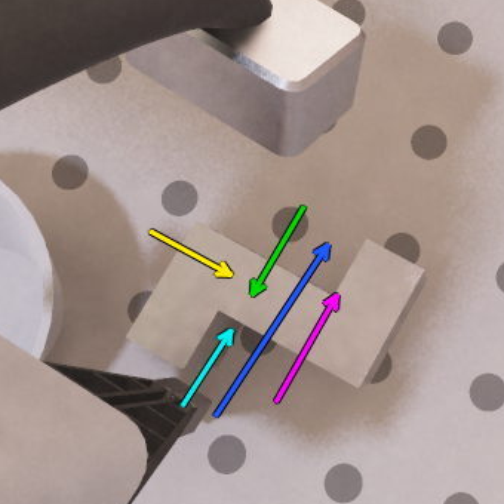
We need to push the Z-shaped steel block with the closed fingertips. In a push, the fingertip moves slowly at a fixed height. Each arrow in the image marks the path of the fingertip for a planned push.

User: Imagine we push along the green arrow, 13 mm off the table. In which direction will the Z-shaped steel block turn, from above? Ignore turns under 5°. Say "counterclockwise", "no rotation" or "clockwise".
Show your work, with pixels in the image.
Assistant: The push goes from [303, 207] to [252, 293].
In the image, it goes mostly down.
The center of mass is at [288, 306].
The push's line passes left of the center of mass.
Pushing down, left of the center of mass, turns it counterclockwise.
Answer: counterclockwise
